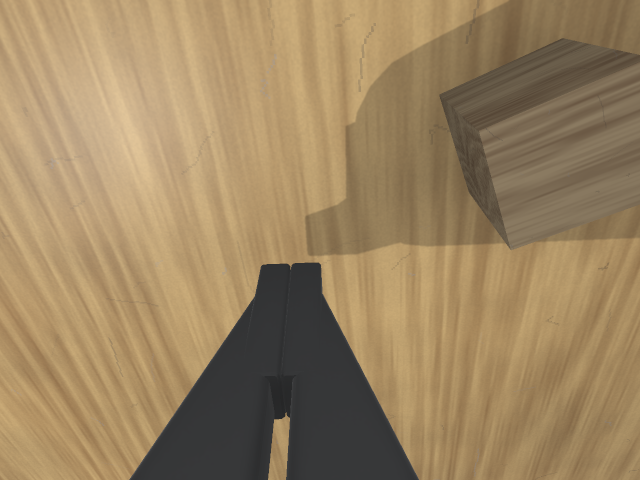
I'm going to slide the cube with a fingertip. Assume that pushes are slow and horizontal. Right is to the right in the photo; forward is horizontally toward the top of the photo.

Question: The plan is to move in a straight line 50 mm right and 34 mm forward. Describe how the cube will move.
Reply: It slides along with almost no turn.

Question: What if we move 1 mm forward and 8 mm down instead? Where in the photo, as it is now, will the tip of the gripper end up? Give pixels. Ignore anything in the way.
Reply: (294, 263)

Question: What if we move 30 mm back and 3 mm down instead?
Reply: (296, 353)

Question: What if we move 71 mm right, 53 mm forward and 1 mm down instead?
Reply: (633, 71)

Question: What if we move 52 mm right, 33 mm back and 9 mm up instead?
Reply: (471, 390)
